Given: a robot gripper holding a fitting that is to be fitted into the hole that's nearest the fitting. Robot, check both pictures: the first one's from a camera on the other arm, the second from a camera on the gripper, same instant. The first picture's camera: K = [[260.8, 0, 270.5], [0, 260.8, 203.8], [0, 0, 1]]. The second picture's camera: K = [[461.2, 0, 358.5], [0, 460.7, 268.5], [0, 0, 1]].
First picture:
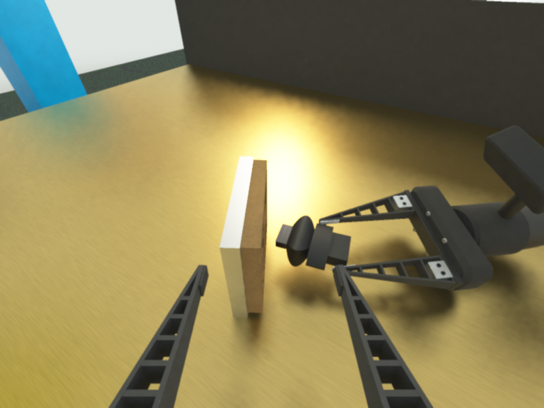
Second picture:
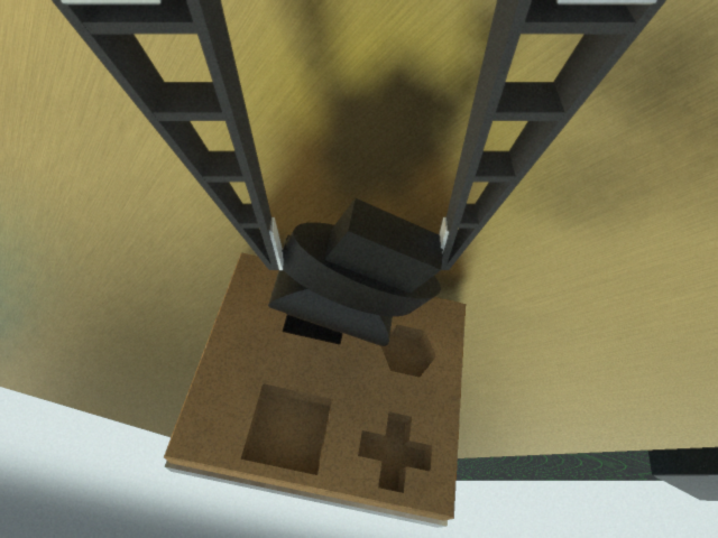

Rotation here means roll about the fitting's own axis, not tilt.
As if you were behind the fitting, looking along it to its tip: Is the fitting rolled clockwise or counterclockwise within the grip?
clockwise
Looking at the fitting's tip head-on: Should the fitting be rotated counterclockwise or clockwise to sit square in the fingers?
clockwise
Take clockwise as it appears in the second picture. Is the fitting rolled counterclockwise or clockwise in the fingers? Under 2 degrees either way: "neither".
clockwise
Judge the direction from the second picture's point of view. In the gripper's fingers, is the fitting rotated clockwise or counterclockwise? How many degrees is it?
clockwise, 10 degrees
